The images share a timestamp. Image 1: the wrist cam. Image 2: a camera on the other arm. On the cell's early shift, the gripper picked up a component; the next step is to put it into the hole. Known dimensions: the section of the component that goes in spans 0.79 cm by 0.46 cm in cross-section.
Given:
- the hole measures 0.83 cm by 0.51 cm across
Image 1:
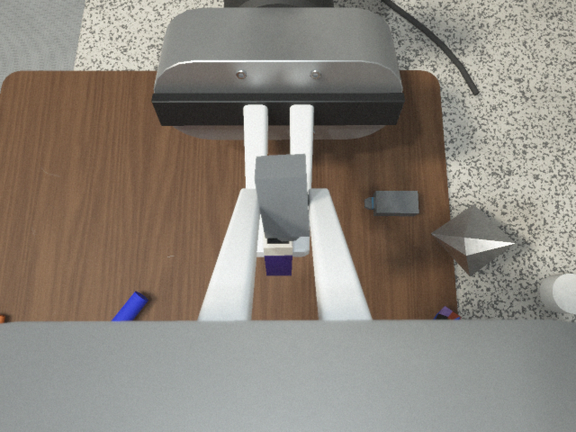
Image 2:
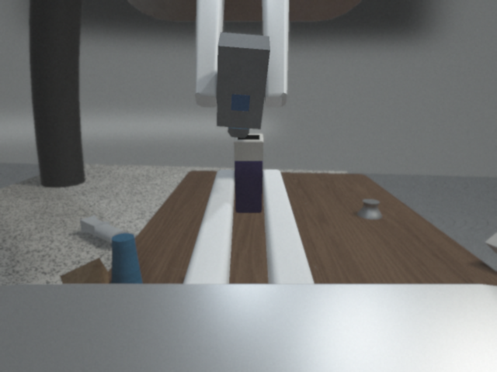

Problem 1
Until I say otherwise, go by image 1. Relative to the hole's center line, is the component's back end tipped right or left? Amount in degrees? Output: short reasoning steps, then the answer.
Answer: Tip at (288, 237)
30 mm back along its center line: (282, 179)
If it were straight, that would be at (289, 197)
The difference has a component of 7.3 px left
At about 3.24 px/mm, that's 7.3 / 3.24 = 2.3 mm
Its back end leans asin(2.3 / 30) = 4° that way, so its tip points right
So: 4 deg left
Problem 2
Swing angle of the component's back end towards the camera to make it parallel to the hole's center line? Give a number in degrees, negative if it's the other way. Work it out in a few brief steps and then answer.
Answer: If it were straight, the component would be seen about 24° from end-on
It's seen about 38° from end-on
Its back end leans 38 - 24 = 14° away from the camera, so its tip points towards the camera
So: 14
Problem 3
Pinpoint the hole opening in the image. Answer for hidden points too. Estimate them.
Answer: (278, 237)
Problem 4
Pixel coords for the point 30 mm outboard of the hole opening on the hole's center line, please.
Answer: (276, 197)
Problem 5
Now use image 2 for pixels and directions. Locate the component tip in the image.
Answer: (238, 135)
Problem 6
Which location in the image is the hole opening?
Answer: (248, 137)
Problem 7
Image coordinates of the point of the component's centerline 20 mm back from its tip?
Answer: (241, 86)
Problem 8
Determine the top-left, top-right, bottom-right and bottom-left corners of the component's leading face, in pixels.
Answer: (231, 132), (245, 133), (244, 138), (231, 137)
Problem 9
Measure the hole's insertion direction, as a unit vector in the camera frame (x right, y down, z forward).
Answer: [0.00, 0.86, 0.51]
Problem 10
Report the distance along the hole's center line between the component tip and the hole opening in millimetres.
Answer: 0.6 mm
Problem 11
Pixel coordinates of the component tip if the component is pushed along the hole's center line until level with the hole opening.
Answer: (238, 136)
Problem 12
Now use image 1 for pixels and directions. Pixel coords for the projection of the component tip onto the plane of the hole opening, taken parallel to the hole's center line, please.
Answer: (288, 238)
